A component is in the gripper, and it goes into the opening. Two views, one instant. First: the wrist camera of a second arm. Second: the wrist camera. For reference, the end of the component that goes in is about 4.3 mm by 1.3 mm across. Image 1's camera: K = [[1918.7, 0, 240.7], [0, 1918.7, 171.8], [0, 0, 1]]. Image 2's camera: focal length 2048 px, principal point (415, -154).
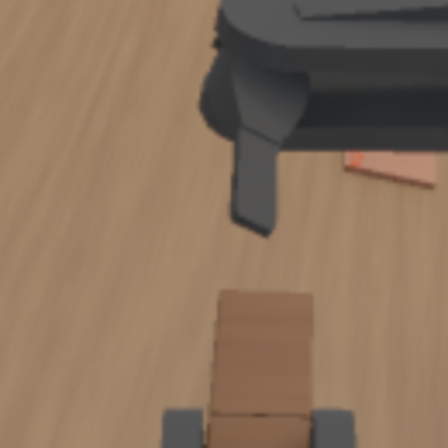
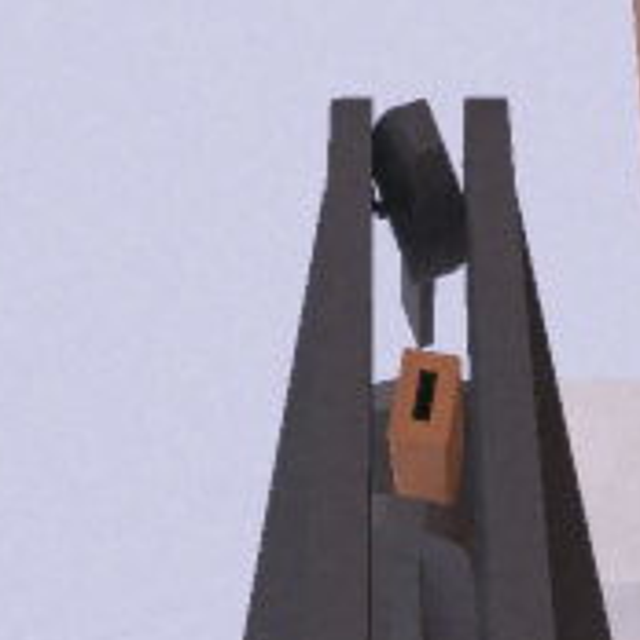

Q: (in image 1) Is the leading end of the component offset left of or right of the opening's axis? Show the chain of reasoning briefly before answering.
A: Tip at (252, 227), opening at (265, 314)
Gap along the axis ≈ 11.8 mm
Pushed straight in, it lands at (247, 308)
Its miss has a component of 18.5 px left
Scale that way ≈ 11.41 px/mm
Offset = 18.5 / 11.41 = 1.6 mm
So: Left
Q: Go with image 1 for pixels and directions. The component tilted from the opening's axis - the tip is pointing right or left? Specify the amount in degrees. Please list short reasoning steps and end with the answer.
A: Tip at (252, 227)
20 mm back along its center line: (257, 112)
If it were straight, that would be at (260, 106)
The difference has a component of 2.2 px left
At about 9.89 px/mm, that's 2.2 / 9.89 = 0.2 mm
Its tail end leans asin(0.2 / 20) = 1° that way, so its tip points right
So: Right, 1°
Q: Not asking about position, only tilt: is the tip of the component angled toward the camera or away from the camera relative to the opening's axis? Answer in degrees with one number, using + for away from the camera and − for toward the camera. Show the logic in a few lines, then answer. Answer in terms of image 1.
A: Tip at (252, 227)
20 mm back along its center line: (257, 112)
If it were straight, that would be at (260, 106)
The difference has a component of 5.8 px away from the camera
At about 8.21 px/mm, that's 5.8 / 8.21 = 0.7 mm
Its tail end leans asin(0.7 / 20) = 2° that way, so its tip points toward the camera
So: -2
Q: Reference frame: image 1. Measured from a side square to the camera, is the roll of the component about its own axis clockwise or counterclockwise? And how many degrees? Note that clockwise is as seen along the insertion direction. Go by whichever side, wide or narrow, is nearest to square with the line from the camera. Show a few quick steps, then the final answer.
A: Across its tip, its midline runs from (235, 219) to (269, 234)
Square to the camera, that would run from (233, 226) to (271, 227)
So it's rolled about 27° counterclockwise
So: Counterclockwise, 27°
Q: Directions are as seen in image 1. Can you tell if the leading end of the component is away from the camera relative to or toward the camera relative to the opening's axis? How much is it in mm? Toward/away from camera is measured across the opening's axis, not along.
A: Toward, 0.6 mm
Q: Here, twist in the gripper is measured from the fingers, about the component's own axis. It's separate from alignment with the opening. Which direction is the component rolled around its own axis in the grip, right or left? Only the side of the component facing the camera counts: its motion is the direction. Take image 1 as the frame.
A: Right
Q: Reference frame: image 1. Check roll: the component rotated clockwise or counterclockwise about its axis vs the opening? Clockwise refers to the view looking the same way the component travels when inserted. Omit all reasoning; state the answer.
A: Counterclockwise
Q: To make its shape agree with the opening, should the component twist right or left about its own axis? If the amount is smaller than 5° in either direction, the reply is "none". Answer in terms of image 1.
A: Left
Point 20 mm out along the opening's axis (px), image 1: (272, 180)
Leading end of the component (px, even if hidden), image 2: (417, 328)
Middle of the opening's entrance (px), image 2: (424, 395)
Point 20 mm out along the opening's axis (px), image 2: (418, 309)
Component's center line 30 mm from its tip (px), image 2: (420, 171)
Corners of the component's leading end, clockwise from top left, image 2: (404, 311), (416, 307), (430, 344), (418, 348)
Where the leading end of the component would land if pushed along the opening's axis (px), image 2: (421, 377)
